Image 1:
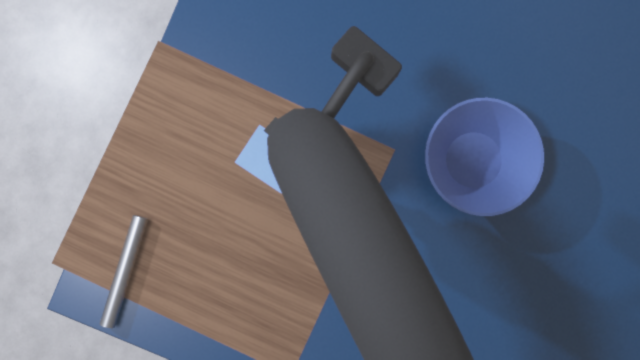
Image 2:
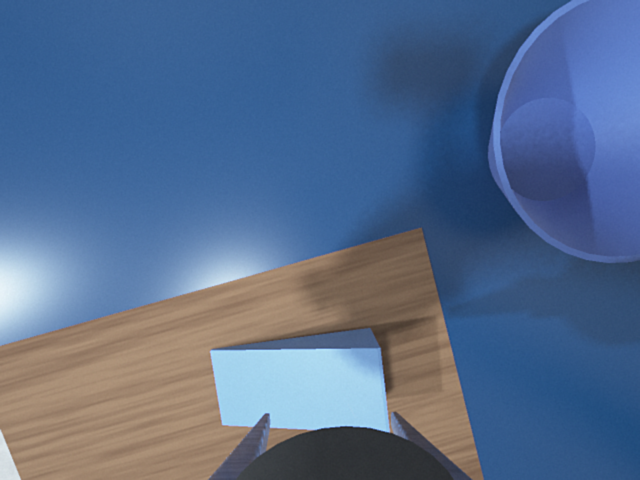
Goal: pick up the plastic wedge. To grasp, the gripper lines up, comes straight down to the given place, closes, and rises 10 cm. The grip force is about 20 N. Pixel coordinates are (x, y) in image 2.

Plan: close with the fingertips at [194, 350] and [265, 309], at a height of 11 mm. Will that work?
No.
